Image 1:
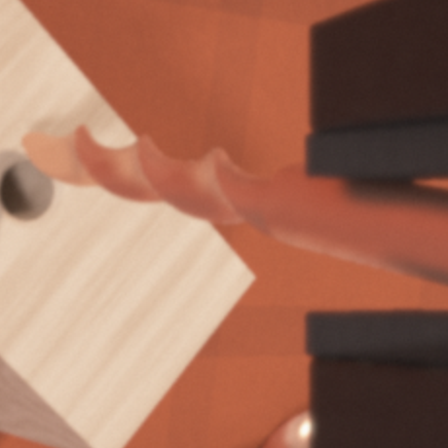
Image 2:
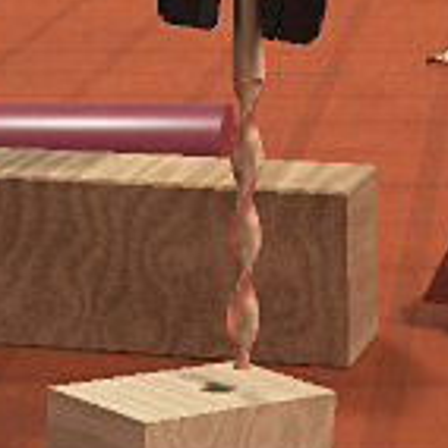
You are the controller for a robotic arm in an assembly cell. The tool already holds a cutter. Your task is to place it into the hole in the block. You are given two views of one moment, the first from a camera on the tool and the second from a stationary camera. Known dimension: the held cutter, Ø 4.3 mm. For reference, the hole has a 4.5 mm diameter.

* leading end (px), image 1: [48, 148]
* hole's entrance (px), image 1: [30, 191]
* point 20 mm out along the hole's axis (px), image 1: [183, 202]
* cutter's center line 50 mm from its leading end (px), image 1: [427, 232]
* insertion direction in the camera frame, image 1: [-0.61, -0.07, 0.79]
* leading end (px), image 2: [241, 369]
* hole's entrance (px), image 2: [216, 387]
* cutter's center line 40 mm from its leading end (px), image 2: [248, 61]
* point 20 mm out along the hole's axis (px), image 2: [227, 236]
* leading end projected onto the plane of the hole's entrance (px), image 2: [240, 389]
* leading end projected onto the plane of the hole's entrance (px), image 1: [29, 147]

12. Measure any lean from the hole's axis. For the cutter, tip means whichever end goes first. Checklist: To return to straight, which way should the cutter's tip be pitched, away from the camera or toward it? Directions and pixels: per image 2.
The tip should be pitched 9° away from the camera.

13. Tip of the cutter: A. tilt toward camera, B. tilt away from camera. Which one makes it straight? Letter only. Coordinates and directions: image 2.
B

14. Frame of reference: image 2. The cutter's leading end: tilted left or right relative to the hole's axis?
right

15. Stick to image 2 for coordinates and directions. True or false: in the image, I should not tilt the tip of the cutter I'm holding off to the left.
False

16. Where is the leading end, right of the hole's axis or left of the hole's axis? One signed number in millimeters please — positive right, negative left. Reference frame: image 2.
+3.1

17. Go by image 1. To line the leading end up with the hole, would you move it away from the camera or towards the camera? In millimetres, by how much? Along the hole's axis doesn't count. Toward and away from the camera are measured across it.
away, 0.2 mm

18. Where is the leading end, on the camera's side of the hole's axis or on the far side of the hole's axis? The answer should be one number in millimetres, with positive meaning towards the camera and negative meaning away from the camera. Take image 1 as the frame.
+0.2
